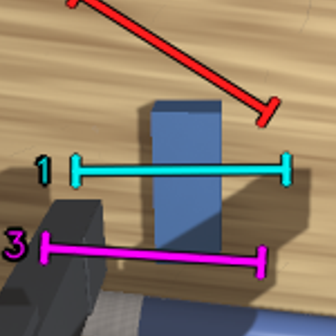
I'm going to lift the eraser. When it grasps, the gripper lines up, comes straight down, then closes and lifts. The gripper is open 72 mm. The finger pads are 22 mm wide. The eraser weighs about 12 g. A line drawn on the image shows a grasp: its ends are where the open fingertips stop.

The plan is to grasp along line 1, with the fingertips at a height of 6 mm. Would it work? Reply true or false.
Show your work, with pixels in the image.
Open fingertips: [75, 171] and [286, 169]
Way in: clear.
The fingers overlap it by 6 mm from their tips.
Width at the pads: 22 mm
Once gripped, the pads press on it head-on.
Weight: about 12 g
Center of mass: [188, 183], 5 mm horizontally from the middle of where it's gripped
The pads can hold that.
Answer: true
